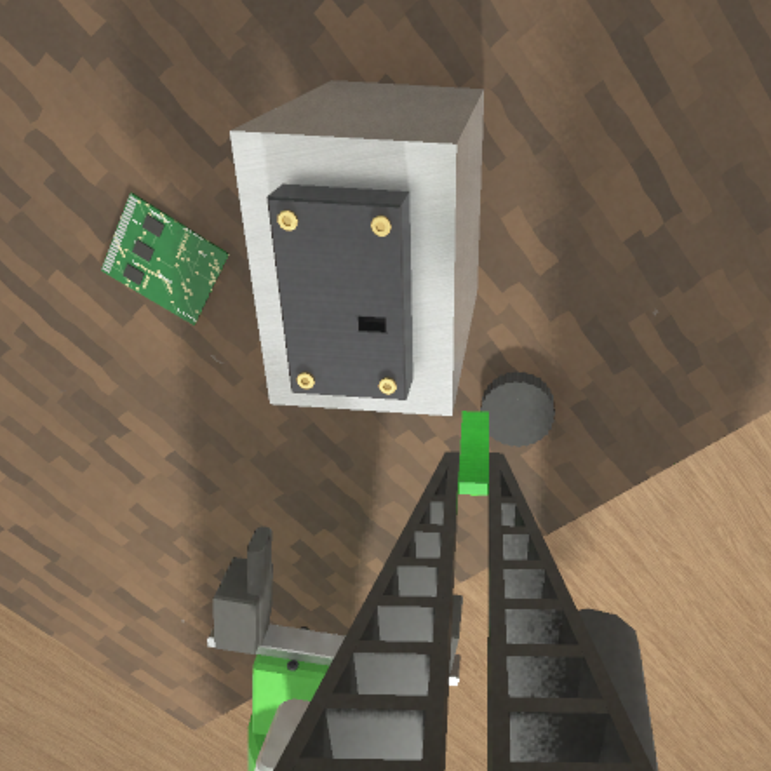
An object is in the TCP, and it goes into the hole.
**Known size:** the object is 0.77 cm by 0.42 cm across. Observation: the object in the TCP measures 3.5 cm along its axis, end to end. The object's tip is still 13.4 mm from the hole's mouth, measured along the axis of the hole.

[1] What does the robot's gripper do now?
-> Tilt the object's tail end 4° left, pivoting on its tip. Move the object 36.7 mm left and 11.9 mm towards the camera. Then slide it straight in.
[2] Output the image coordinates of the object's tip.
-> (475, 416)
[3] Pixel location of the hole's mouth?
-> (371, 324)
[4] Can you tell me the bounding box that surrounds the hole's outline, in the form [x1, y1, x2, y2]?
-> [357, 316, 385, 332]
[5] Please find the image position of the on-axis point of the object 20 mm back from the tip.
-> (474, 455)
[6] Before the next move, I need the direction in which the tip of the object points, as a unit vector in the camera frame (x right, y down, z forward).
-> [0.00, -0.59, 0.81]
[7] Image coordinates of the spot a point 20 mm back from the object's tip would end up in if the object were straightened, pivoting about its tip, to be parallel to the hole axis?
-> (469, 453)
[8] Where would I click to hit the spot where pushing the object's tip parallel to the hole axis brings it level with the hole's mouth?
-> (478, 395)
